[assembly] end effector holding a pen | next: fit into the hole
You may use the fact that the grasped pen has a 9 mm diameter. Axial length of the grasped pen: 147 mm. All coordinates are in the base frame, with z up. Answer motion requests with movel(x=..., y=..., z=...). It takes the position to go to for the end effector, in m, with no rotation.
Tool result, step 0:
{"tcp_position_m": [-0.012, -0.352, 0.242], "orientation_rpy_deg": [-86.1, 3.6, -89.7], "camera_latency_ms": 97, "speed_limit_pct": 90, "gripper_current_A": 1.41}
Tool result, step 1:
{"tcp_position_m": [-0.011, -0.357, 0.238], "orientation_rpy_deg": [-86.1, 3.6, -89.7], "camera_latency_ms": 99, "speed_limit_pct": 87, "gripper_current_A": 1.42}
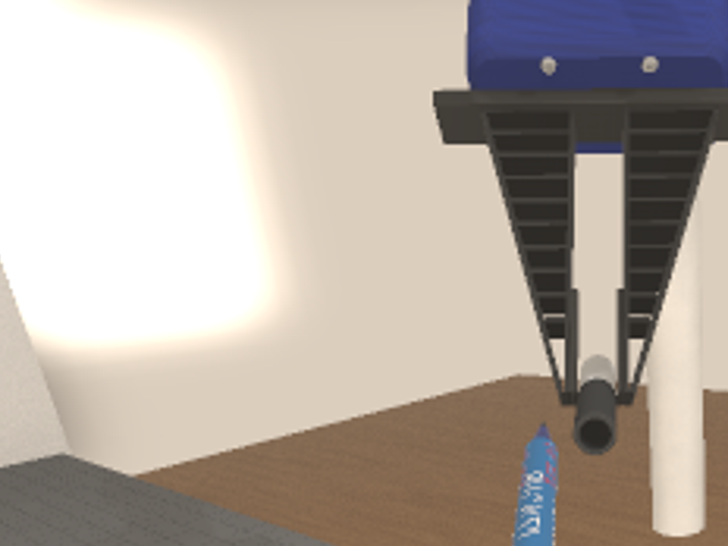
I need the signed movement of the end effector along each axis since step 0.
[0.001, -0.005, -0.004]
